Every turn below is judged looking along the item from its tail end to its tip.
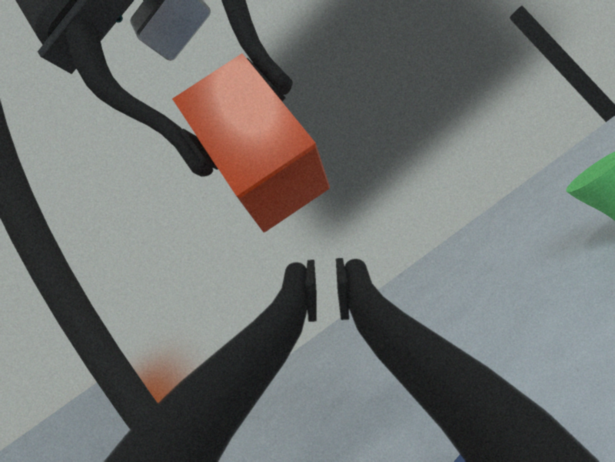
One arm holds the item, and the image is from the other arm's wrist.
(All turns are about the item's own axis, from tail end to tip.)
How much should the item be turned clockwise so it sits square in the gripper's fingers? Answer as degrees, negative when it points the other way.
17

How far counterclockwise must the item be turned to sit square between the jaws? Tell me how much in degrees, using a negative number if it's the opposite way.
-17
